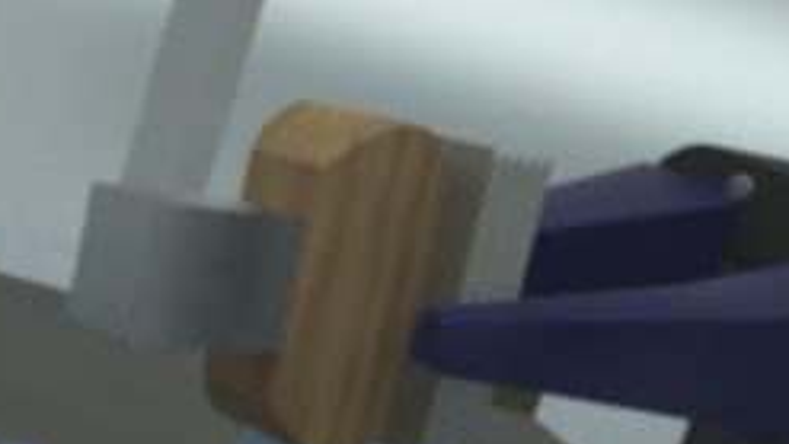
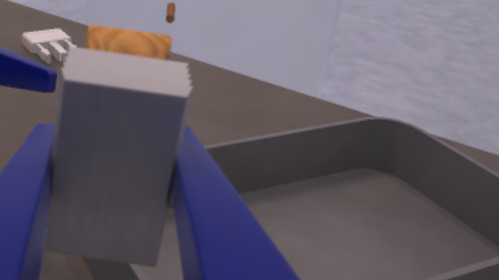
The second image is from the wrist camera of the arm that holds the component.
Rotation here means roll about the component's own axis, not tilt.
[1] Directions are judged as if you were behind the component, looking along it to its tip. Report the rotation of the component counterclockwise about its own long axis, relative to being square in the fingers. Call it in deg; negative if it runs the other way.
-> -7
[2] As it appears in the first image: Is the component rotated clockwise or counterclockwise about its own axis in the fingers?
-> Counterclockwise
